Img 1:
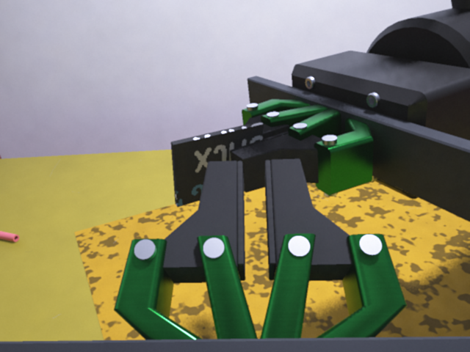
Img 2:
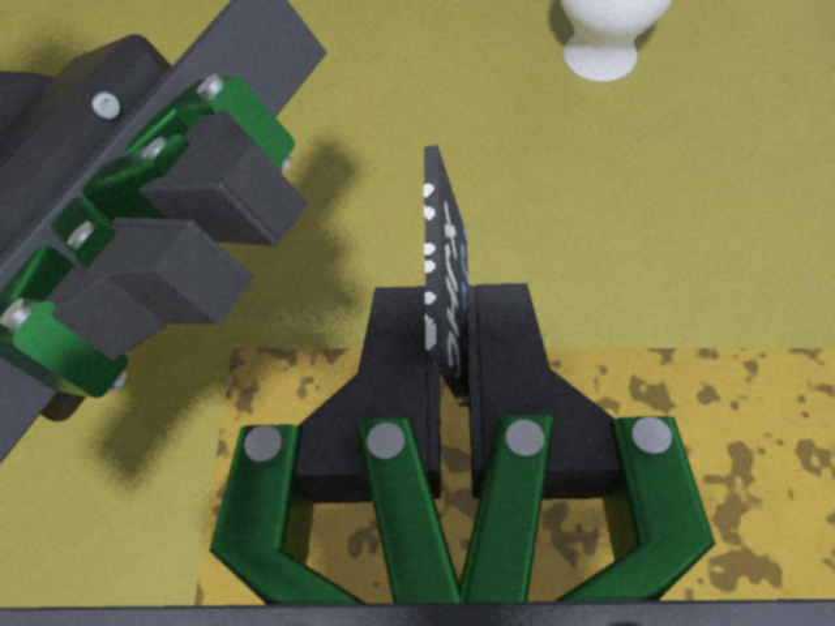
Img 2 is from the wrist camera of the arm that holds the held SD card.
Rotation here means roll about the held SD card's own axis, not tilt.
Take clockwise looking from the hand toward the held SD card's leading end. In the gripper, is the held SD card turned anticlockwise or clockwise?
Anticlockwise
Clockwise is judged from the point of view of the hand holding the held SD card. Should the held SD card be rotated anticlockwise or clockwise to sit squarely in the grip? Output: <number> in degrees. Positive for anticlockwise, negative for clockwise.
-10
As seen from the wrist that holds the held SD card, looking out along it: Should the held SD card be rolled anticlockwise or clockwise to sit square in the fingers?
Clockwise
